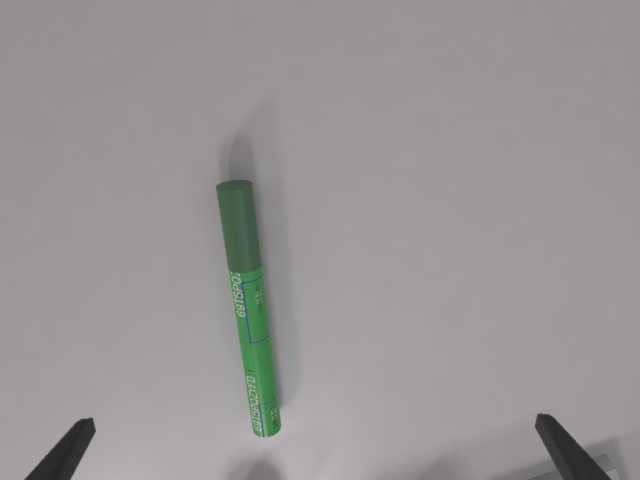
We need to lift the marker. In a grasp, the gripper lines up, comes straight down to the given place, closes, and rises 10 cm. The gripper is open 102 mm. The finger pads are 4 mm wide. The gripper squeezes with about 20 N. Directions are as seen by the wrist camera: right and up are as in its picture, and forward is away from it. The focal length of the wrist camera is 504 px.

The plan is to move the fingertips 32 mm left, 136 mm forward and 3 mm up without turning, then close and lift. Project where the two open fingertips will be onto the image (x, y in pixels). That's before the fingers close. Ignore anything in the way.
[151, 318] and [355, 316]

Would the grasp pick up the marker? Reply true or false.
true

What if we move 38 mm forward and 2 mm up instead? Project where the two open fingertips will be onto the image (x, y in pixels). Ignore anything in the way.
[150, 371] and [483, 368]
